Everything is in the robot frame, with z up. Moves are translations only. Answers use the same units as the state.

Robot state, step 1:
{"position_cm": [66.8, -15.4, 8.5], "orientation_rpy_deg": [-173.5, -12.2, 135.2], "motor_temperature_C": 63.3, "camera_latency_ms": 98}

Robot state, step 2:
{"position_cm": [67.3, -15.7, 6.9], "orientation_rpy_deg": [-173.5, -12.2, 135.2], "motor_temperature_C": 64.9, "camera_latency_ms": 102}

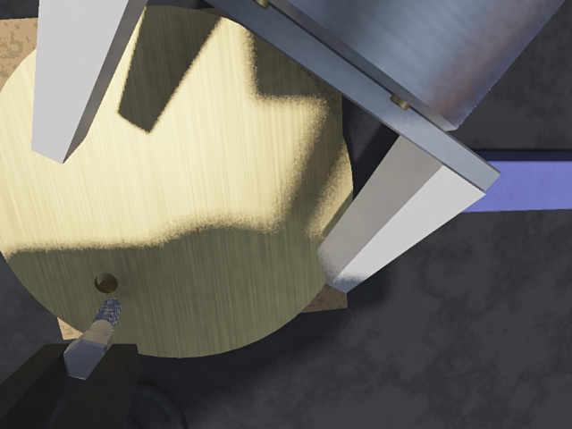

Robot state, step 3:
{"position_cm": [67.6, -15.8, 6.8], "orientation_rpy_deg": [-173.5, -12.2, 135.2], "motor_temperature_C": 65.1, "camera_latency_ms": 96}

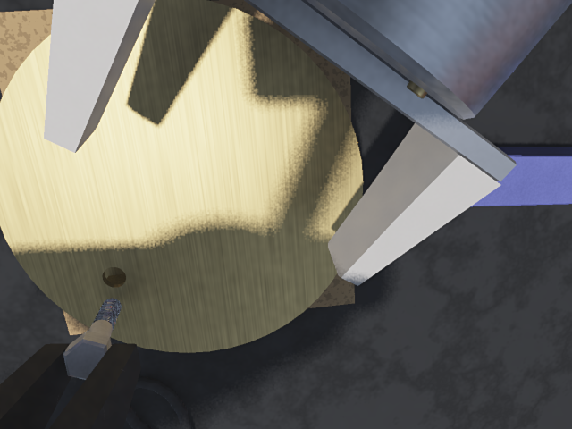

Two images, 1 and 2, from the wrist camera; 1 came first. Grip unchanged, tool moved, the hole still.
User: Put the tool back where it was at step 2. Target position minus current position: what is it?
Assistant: [-0.3, 0.1, 0.1]
